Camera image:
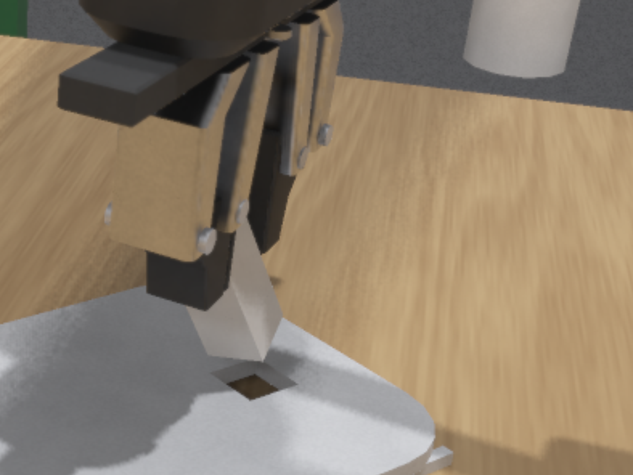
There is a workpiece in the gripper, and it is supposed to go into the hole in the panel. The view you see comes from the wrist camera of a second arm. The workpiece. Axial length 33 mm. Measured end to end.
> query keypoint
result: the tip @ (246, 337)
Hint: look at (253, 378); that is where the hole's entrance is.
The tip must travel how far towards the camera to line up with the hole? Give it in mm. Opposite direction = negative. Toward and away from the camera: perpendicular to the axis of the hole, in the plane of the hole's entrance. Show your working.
Tip at (246, 337), hole at (253, 378)
Gap along the axis ≈ 8.3 mm
Pushed straight in, it lands at (242, 371)
Its miss has a component of 5.7 px away from the camera
Scale that way ≈ 2.26 px/mm
Offset = 5.7 / 2.26 = 2.5 mm
Answer: 2.5
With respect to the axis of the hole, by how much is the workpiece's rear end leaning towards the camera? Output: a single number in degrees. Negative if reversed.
22
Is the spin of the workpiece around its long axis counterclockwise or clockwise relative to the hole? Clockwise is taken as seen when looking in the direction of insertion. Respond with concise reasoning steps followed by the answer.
Across its tip, its midline runs from (223, 335) to (270, 340)
Matched to the hole, that would run from (229, 326) to (263, 349)
So it's rolled about 27° counterclockwise
Answer: counterclockwise
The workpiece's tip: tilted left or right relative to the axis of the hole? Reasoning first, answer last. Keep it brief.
Tip at (246, 337)
10 mm back along its center line: (234, 307)
If it were straight, that would be at (251, 296)
The difference has a component of 16.0 px left
At about 4.78 px/mm, that's 16.0 / 4.78 = 3.3 mm
Its rear end leans asin(3.3 / 10) = 19° that way, so its tip points right
Answer: right
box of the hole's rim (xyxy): [209, 357, 298, 400]
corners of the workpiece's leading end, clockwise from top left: (232, 315), (279, 320), (261, 360), (213, 355)
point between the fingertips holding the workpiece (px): (215, 264)
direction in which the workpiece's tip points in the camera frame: [0.34, 0.61, 0.72]
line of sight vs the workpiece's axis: 44°
